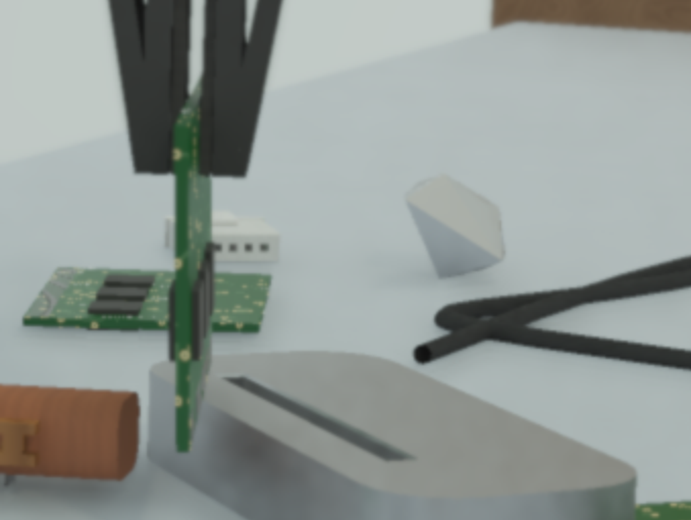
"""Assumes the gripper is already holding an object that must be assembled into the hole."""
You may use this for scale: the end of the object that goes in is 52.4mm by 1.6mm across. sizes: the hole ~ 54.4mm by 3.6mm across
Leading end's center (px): [195, 403]
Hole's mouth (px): [311, 414]
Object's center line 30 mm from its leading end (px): [194, 165]
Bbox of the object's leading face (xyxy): [176, 362, 211, 451]
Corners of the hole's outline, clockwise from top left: [218, 375], [243, 373], [415, 458], [387, 460]
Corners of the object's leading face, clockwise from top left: [199, 362], [211, 362], [190, 451], [176, 451]
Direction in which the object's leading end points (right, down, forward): [-0.03, 0.99, 0.15]
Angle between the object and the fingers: 2°
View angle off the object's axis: 78°
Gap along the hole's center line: 1.6 mm
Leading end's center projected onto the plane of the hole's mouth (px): [194, 416]
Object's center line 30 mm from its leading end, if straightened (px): [202, 165]

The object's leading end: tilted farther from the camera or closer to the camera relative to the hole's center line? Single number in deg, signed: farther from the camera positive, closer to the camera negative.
1

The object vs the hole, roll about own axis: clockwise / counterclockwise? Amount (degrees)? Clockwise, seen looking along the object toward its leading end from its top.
Clockwise, 24°

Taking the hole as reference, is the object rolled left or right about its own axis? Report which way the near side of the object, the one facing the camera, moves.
Left

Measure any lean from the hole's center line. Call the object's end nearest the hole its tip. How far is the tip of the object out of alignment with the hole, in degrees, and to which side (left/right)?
2 degrees, right

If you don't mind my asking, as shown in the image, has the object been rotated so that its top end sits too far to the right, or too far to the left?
Its top end sits 2° too far to the left.

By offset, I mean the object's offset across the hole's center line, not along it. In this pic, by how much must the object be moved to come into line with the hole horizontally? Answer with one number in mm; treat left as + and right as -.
-14.3 mm

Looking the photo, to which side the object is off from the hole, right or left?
Left

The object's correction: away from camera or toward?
Away from the camera.

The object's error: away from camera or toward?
Toward the camera.

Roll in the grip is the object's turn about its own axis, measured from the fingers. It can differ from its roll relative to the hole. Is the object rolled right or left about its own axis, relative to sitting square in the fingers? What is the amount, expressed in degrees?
0°
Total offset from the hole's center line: 14.5 mm
